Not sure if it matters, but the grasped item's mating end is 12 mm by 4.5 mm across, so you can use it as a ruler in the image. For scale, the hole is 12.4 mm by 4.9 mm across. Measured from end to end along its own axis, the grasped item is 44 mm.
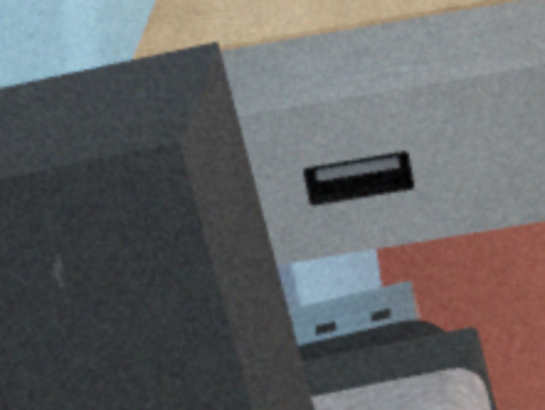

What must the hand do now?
Tilt the grasped item's tail end 3° left, pivoting on its tip. Roll it 3° clockwise, as seen from its tail end. Then guide it straight in.

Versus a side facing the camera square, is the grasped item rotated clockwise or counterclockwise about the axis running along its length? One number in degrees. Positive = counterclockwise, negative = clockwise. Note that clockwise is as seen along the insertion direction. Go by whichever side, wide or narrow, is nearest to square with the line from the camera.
9
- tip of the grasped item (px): (356, 313)
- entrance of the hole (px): (358, 178)
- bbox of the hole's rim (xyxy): [302, 150, 415, 206]
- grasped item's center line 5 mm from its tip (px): (358, 339)
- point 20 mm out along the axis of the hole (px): (358, 257)
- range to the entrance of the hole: 19.8 cm
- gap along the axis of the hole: 31.9 mm
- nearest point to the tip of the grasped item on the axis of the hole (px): (357, 313)
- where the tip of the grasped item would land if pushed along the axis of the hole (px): (358, 178)
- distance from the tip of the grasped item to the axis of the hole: 0.1 mm
